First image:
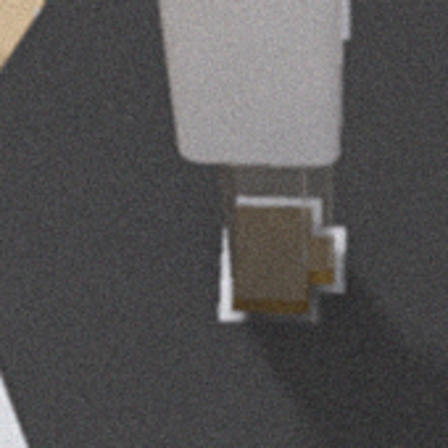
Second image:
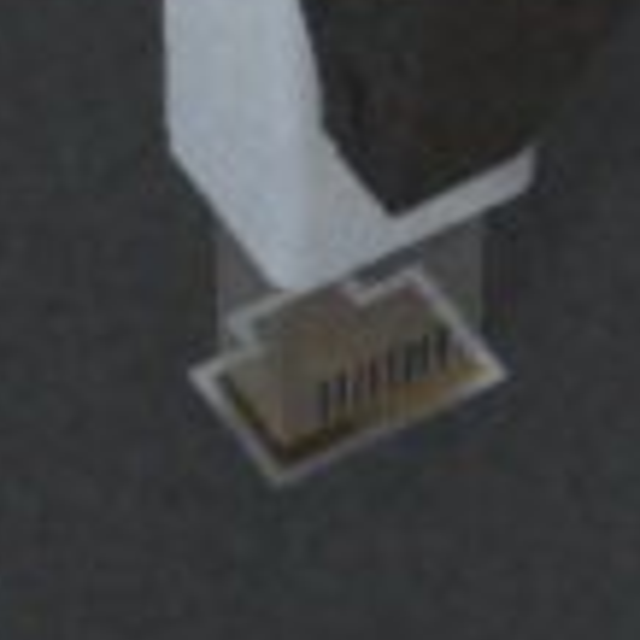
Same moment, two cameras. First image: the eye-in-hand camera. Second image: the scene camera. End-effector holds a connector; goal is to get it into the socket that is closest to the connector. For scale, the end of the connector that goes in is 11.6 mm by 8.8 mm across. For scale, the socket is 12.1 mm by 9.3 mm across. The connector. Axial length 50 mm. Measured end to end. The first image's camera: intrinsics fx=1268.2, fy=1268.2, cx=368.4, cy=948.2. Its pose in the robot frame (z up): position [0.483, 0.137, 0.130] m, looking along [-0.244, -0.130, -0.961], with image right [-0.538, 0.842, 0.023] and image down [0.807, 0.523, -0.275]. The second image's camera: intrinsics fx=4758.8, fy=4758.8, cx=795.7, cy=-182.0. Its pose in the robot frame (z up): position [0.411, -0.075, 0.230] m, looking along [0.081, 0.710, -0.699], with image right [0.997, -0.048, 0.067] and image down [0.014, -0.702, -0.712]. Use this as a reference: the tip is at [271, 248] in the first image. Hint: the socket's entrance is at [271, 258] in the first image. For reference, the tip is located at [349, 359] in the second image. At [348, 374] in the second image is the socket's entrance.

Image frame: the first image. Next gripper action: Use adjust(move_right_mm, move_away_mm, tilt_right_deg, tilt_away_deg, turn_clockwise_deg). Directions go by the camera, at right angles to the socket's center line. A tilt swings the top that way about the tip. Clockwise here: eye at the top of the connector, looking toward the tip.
adjust(0.0, 0.0, 0, 0, 0)
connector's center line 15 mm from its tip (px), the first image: [262, 97]
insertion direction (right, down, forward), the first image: [-0.02, 0.27, 0.96]
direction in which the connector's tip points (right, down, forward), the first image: [-0.03, 0.27, 0.96]
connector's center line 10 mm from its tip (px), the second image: [349, 232]
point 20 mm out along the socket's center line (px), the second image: [348, 116]
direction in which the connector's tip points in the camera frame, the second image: [-0.07, 0.72, 0.69]
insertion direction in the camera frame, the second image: [-0.07, 0.71, 0.70]
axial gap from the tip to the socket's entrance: 1.2 mm
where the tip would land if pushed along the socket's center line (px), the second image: [349, 374]
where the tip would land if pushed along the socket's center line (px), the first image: [271, 259]
